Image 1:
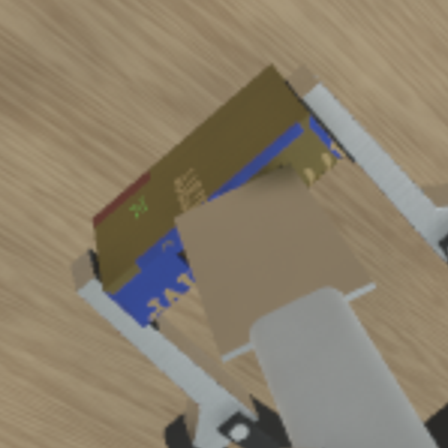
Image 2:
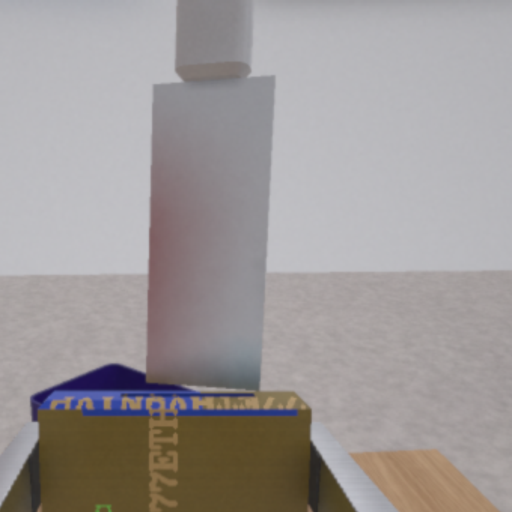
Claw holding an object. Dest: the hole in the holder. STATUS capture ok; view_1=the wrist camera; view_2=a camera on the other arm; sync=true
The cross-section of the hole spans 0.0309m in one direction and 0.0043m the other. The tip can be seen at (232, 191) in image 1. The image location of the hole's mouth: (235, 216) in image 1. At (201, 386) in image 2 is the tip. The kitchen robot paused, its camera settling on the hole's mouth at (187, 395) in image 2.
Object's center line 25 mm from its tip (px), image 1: (252, 230)
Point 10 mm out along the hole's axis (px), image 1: (242, 233)
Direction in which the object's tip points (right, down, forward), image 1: [-0.28, -0.37, 0.89]
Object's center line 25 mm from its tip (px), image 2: (205, 281)
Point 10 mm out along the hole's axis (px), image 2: (187, 352)
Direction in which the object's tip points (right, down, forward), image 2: [-0.03, 0.99, 0.12]
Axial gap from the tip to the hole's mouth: 0.9 mm
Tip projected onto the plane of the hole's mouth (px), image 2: (201, 390)
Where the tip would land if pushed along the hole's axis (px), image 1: (231, 189)

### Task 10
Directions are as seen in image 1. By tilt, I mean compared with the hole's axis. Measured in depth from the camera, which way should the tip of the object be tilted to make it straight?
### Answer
Toward the camera

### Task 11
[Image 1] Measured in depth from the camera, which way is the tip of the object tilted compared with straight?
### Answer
Away from the camera

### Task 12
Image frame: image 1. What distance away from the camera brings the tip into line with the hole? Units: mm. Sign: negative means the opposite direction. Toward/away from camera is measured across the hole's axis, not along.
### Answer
6.1

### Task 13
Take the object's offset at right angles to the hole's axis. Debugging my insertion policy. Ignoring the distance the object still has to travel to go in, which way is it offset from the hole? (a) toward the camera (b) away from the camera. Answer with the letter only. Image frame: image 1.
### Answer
a

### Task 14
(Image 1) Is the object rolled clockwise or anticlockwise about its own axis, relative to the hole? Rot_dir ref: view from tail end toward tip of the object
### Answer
Clockwise

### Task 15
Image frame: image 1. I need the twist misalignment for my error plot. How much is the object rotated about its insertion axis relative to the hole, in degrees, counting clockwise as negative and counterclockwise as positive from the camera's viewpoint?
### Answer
-17°
